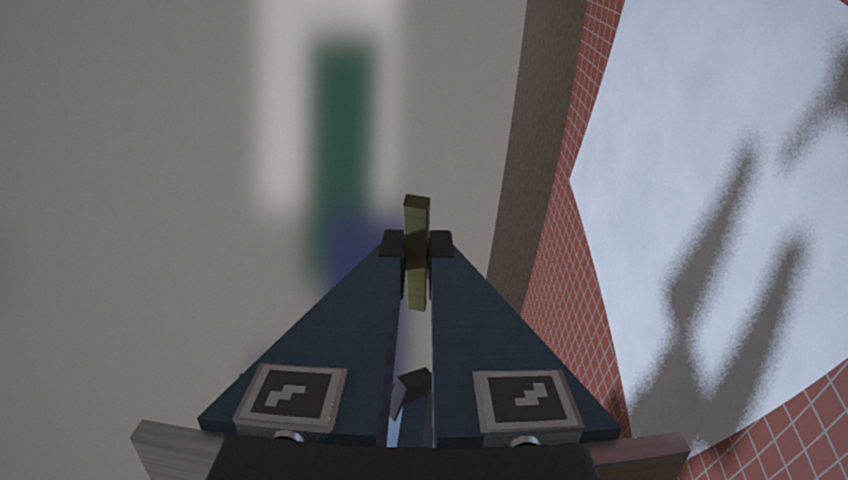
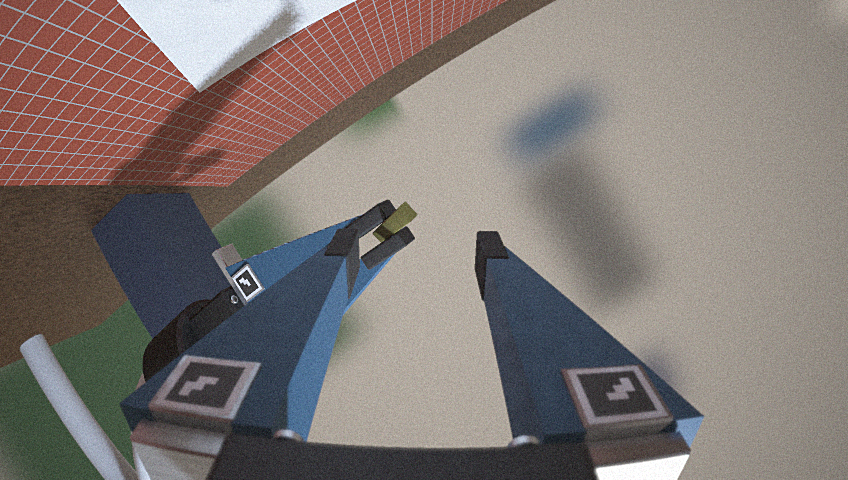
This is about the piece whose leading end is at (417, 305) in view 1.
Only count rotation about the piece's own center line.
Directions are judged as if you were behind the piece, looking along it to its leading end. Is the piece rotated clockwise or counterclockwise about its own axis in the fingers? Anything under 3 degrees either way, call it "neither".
clockwise
